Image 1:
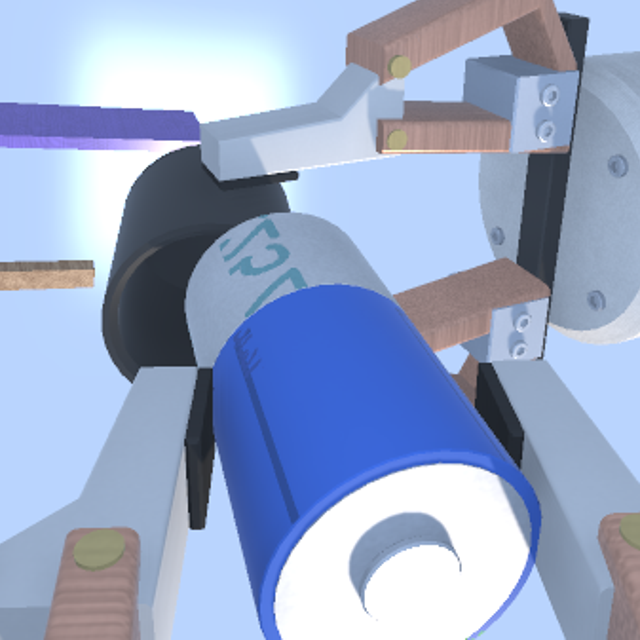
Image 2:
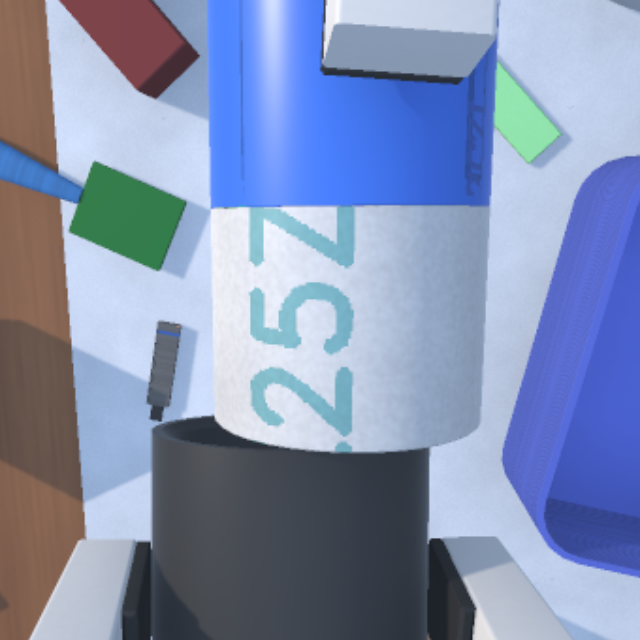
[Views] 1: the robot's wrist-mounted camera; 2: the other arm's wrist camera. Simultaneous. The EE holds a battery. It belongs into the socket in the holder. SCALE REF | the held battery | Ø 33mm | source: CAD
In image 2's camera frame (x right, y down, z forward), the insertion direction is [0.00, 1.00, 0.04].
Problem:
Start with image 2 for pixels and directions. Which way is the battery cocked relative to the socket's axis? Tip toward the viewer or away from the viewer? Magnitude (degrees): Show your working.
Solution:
If it were straight, the battery would be seen about 83° from end-on
It's seen about 75° from end-on
Its rear end leans 83 - 75 = 8° toward the viewer, so its tip points away from the viewer
Answer: away, 8°

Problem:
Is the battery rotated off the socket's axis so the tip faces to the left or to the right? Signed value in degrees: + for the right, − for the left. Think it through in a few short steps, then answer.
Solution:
Tip at (345, 415)
30 mm back along its center line: (348, 172)
If it were straight, that would be at (347, 176)
The difference has a component of 0.5 px to the left
At about 8.23 px/mm, that's 0.5 / 8.23 = 0.1 mm
Its rear end leans asin(0.1 / 30) = 0° that way
Answer: 0

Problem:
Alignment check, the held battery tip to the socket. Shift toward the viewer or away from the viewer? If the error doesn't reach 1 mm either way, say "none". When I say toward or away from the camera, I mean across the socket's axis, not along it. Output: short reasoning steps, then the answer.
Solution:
Image 2: tip at (345, 415), socket at (289, 428)
Image 1: tip at (278, 296), socket at (211, 321)
Let g be the gap along the axis, d the offset away from image 2's camera, and s the offset to the right in image 2
s ≈ 7.4 mm
In image 2 it looks 1.7 mm out along the axis: 0.99 g + 0.14 d = 1.7
In image 1 it looks 11.9 mm across the axis (right is positive): -0.99 d + 0.1 s = 11.9
Solving: g = 3.3 mm, d = -11.3 mm
Answer: away
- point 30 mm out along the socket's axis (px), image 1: (215, 427)
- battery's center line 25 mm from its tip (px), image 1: (316, 379)
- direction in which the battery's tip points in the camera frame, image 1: [-0.28, -0.37, 0.89]
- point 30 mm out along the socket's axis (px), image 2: (291, 215)
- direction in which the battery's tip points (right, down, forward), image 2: [0.01, 0.98, 0.18]
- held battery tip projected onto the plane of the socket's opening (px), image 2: (344, 441)
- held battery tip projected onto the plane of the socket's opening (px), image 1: (276, 287)
